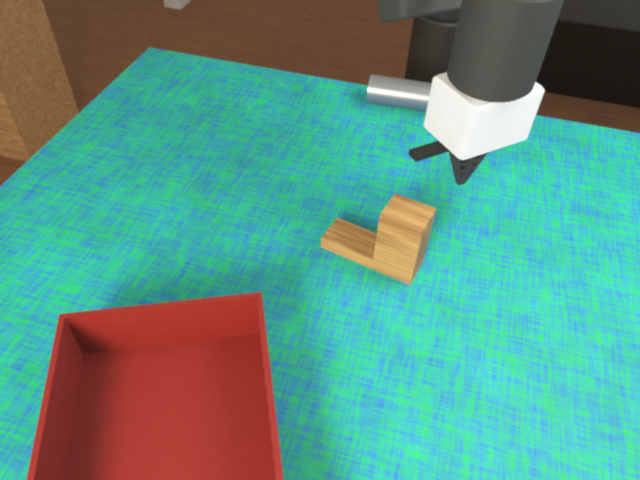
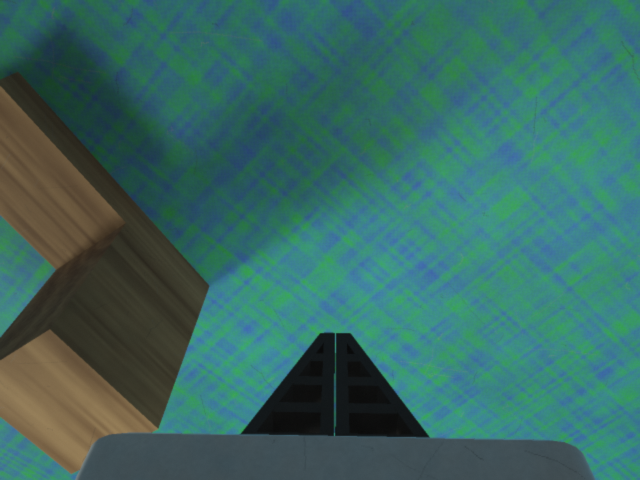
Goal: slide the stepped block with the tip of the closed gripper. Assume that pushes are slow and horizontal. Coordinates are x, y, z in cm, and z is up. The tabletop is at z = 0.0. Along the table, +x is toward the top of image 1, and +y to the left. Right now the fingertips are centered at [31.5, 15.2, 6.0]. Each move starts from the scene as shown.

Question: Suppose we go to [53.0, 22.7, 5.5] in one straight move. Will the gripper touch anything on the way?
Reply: No.

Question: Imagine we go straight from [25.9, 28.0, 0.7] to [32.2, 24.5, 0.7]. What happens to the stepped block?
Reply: It slides, and turns clockwise by about 40° (seen from above).

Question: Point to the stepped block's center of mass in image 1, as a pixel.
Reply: [392, 240]

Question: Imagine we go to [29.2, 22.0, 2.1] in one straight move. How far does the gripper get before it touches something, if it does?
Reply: About 5.3 cm

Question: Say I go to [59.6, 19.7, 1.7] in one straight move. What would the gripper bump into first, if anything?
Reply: The steel rod
